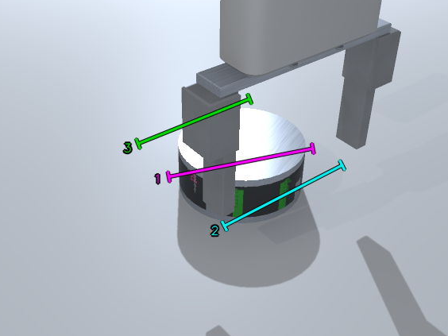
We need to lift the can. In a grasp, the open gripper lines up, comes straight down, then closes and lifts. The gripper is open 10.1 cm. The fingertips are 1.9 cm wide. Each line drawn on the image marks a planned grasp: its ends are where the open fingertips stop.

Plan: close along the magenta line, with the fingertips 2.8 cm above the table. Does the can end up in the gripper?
Yes
